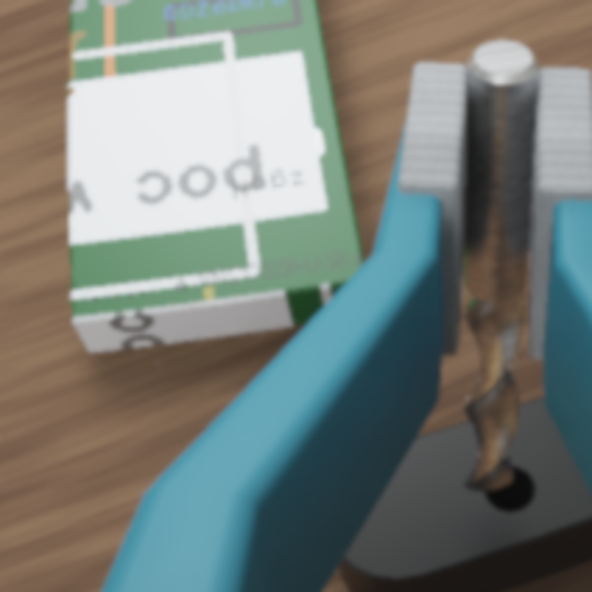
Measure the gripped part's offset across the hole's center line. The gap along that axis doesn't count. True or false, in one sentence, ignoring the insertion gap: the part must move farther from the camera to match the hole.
True, it must move farther from the camera.
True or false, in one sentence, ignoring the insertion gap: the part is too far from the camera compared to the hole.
False, it is not too far from the camera.
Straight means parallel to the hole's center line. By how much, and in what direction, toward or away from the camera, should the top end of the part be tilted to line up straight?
15° toward the camera
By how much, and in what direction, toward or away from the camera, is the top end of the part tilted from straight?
15° away from the camera
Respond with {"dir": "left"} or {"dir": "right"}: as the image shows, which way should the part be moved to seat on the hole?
{"dir": "right"}
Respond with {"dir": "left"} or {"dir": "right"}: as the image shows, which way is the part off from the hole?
{"dir": "left"}
